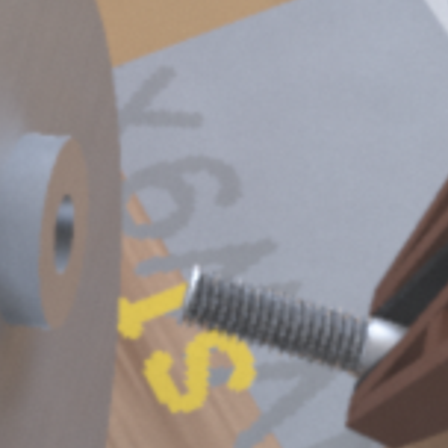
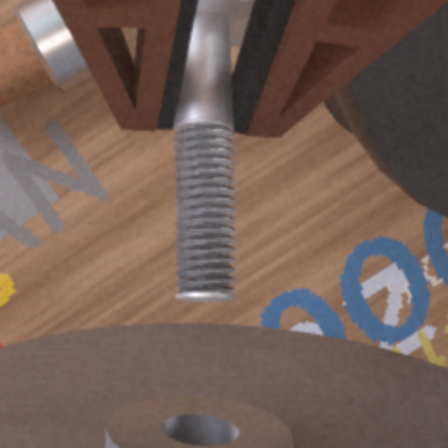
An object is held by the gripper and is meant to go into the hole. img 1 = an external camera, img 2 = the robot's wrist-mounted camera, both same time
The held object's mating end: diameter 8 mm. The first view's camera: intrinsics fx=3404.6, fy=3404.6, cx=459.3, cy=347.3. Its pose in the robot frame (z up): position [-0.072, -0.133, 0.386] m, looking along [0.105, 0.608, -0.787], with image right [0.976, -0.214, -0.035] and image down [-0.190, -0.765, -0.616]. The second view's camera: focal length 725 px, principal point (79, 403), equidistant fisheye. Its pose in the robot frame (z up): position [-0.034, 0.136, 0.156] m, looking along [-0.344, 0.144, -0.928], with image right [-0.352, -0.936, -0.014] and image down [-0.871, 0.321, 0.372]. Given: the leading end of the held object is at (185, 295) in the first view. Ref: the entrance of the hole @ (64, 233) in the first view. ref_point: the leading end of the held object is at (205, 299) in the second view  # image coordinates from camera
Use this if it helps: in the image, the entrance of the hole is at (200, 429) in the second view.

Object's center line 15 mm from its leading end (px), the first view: (304, 330)
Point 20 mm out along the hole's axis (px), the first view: (227, 249)
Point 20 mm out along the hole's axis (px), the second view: (211, 267)
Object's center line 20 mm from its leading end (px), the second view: (204, 147)
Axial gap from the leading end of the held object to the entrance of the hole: 14.2 mm
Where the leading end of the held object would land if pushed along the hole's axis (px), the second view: (198, 403)
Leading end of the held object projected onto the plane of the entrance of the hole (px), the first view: (71, 283)
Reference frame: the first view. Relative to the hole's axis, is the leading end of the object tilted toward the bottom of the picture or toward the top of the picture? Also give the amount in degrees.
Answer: 11.0° up
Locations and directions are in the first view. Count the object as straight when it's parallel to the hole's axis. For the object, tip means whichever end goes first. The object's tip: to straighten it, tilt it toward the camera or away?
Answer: Away, by 14.4°.
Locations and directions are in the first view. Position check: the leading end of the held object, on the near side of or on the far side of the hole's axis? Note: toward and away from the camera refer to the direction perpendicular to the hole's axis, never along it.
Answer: Far side
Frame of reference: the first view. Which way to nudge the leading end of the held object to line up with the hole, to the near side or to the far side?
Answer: Near side
